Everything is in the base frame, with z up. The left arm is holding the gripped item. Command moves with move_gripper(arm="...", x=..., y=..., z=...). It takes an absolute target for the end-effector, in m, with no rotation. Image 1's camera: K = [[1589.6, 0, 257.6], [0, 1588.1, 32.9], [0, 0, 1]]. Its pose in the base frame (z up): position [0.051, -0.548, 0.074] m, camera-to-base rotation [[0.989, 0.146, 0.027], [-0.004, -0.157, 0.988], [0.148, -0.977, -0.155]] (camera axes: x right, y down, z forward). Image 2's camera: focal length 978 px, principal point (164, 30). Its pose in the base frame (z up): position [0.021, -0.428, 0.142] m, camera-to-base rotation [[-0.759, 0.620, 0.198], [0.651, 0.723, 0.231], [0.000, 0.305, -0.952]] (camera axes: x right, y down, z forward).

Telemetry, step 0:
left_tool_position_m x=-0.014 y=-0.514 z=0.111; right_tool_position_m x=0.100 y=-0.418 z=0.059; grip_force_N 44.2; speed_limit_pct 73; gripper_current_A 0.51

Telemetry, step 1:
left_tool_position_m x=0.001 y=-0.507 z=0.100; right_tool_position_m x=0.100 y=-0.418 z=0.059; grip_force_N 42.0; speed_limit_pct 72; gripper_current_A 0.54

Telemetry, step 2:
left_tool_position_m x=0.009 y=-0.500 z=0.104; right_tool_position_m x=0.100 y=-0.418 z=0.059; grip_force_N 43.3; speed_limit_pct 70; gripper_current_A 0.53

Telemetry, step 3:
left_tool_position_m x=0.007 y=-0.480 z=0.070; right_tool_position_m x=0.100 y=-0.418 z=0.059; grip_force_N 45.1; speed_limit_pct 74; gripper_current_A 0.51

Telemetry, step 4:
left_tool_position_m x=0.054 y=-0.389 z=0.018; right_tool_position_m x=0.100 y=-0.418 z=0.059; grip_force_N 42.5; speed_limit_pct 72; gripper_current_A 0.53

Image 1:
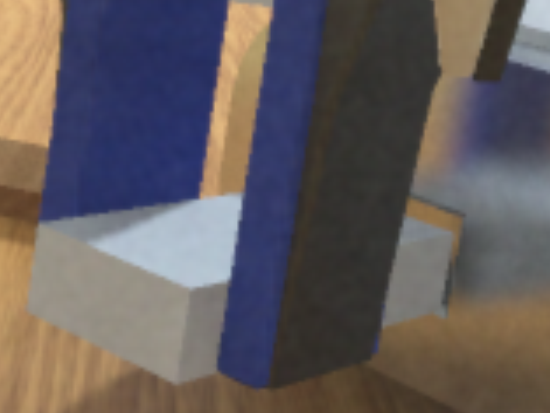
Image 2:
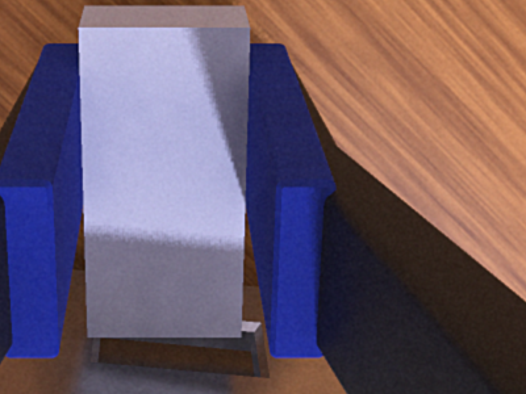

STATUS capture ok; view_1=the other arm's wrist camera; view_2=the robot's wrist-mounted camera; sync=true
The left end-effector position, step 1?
x=0.001 y=-0.507 z=0.100
